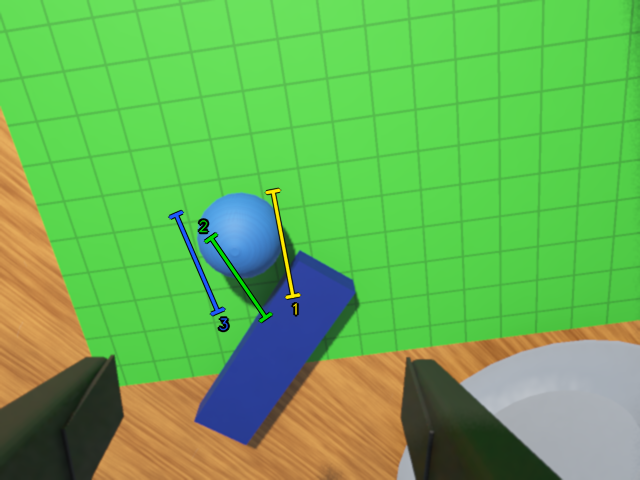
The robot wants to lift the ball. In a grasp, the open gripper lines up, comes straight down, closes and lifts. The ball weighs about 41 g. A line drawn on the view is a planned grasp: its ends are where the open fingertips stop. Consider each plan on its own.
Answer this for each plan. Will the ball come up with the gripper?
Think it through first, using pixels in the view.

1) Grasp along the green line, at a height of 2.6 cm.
Open fingertips: (211, 238) and (265, 317)
Way in: a finger hits the ball at (215, 244).
Answer: No

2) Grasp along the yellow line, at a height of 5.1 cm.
Open fingertips: (272, 191) and (292, 296)
Way in: clear.
Between the pads: nothing. They close 0.8 cm short of it.
Answer: No
